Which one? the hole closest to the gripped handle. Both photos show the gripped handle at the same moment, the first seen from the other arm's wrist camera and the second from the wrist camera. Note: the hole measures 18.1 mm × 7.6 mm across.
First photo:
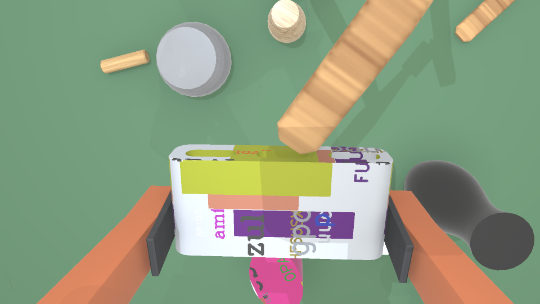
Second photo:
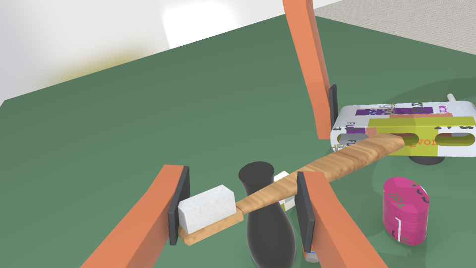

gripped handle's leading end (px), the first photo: [290, 145]
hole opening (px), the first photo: [282, 154]
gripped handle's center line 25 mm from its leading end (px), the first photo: [335, 86]
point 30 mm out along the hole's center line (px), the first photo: [283, 68]
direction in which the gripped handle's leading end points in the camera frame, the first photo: [-0.56, 0.75, 0.35]
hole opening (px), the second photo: [400, 139]
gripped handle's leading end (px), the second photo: [394, 138]
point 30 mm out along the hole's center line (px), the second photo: [400, 165]
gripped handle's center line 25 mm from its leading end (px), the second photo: [363, 152]
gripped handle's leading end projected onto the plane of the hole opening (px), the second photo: [394, 135]
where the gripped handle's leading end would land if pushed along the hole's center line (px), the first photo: [290, 156]

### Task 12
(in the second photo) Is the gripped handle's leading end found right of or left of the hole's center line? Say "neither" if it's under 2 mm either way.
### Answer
left

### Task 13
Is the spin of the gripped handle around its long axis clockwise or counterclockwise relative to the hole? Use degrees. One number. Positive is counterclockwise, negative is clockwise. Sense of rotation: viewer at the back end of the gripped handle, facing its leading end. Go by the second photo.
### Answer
-1

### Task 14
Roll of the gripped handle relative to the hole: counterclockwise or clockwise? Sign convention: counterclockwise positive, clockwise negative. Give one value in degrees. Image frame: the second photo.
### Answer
-1

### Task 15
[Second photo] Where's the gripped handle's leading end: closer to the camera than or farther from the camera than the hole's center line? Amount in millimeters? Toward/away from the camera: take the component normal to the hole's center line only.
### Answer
2.4 mm closer

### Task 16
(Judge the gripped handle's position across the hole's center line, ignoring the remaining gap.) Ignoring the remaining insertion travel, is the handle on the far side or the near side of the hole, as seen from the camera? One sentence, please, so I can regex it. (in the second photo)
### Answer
It is on the near side.

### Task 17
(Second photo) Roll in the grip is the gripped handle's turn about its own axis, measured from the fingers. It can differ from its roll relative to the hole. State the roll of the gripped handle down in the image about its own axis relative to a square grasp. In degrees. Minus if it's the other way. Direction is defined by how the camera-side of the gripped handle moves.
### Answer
-16

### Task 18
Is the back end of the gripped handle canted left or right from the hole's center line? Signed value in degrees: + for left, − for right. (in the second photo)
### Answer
+34

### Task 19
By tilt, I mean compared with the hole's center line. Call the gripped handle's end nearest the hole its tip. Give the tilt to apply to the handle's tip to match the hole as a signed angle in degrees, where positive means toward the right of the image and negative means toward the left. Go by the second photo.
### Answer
-34°

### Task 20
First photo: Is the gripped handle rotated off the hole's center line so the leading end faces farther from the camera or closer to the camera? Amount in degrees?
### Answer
4° farther

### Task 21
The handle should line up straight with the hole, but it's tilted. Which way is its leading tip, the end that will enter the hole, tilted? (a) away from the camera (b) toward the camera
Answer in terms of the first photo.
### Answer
a
